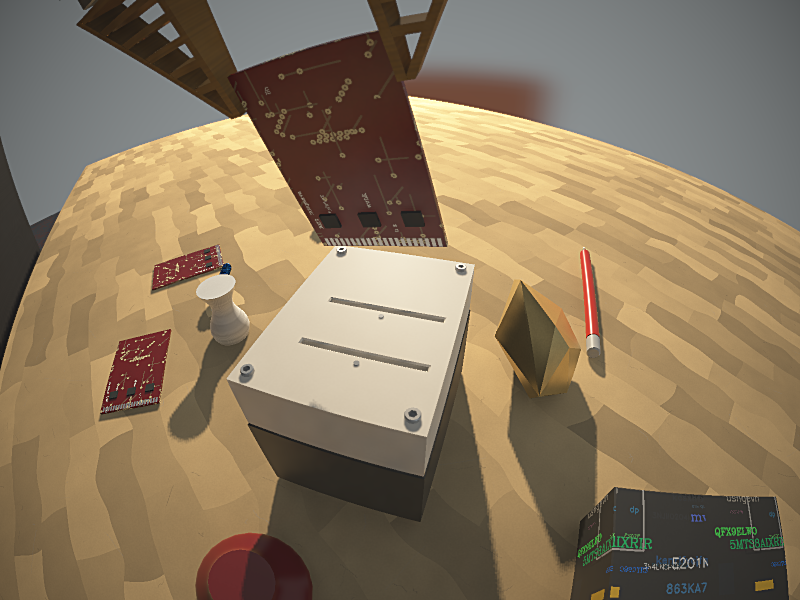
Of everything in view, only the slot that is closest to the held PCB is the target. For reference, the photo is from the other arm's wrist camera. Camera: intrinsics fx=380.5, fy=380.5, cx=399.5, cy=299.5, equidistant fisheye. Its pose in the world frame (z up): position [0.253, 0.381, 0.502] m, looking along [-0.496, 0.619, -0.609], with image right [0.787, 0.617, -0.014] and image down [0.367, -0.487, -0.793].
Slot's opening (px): (384, 309)
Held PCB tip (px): (382, 244)
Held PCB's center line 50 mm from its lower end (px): (323, 112)
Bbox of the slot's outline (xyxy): [329, 297, 444, 321]
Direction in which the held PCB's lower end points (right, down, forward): [0.26, 0.57, 0.78]
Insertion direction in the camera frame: [0.01, 0.79, 0.61]
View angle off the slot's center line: 51 degrees
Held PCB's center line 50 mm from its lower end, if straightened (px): (376, 90)
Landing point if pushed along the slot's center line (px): (385, 309)
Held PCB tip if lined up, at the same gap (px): (381, 244)
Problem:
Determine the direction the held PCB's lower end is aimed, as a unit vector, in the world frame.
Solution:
[0.03, 0.37, -0.93]
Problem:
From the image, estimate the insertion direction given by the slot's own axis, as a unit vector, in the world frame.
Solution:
[0.00, 0.00, -1.00]
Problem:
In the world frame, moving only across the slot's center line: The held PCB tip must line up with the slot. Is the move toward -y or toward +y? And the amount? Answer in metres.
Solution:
0.0000 m
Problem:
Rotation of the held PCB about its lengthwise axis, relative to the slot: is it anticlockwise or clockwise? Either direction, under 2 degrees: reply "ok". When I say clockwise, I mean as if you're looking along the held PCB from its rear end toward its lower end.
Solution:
ok
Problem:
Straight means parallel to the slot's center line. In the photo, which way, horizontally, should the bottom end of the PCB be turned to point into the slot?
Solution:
Left
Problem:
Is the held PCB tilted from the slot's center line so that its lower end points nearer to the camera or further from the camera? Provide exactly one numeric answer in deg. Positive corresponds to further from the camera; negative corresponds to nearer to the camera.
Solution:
+16
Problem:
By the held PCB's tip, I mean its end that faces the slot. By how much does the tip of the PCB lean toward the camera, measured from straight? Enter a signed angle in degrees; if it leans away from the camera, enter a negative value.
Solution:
-16°
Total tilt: 22 degrees
